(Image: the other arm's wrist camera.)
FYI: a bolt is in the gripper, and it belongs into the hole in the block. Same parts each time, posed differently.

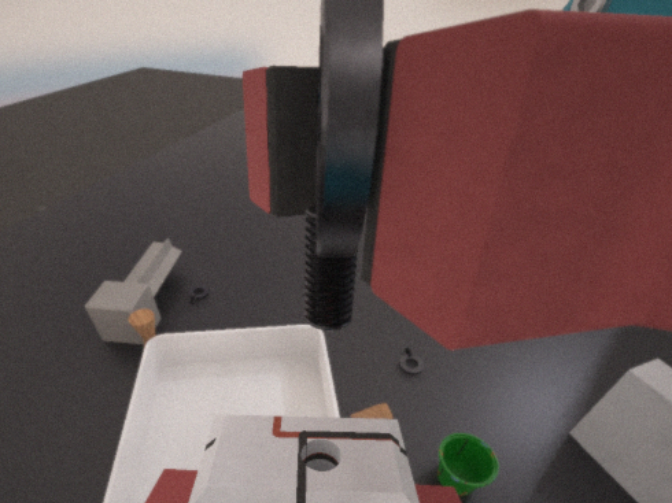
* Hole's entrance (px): (321, 454)
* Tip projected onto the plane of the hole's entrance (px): (320, 454)
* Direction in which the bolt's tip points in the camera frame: [0.00, 0.86, 0.52]

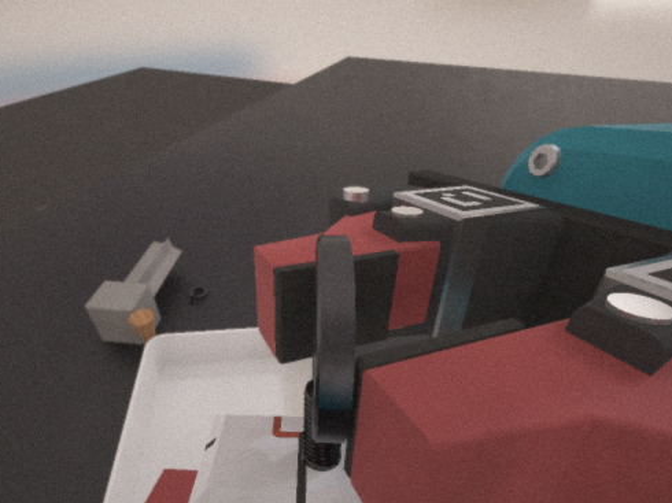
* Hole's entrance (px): (321, 454)
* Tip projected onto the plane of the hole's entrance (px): (321, 454)
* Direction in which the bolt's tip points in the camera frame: [-0.01, 0.85, 0.53]

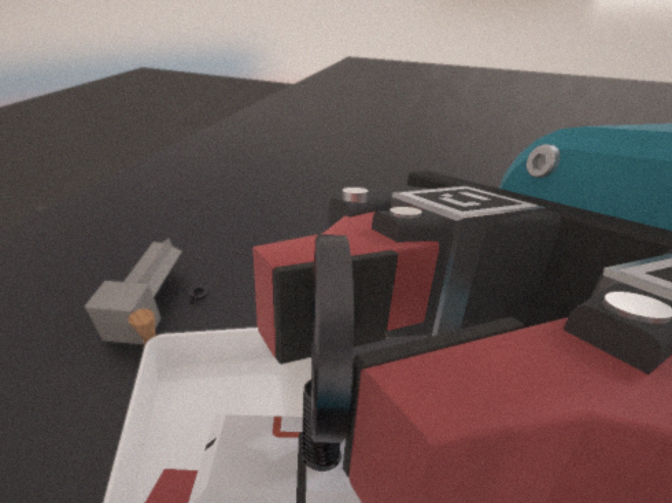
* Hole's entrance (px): (321, 454)
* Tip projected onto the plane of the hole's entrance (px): (320, 454)
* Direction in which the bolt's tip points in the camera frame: [0.00, 0.85, 0.52]

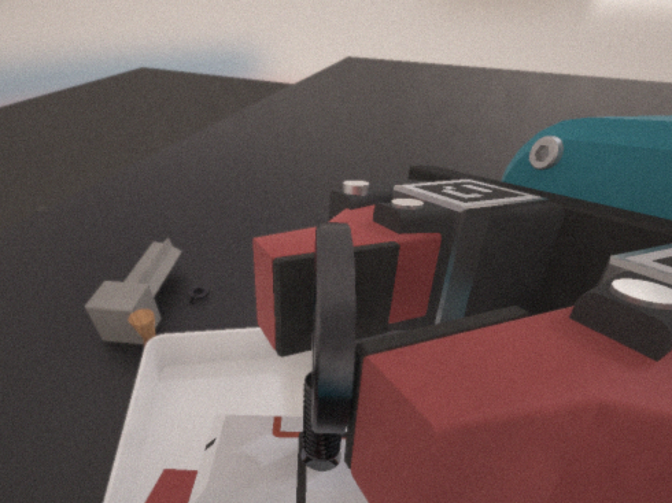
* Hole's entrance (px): (321, 454)
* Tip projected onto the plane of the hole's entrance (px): (321, 454)
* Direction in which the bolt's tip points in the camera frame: [0.00, 0.85, 0.52]
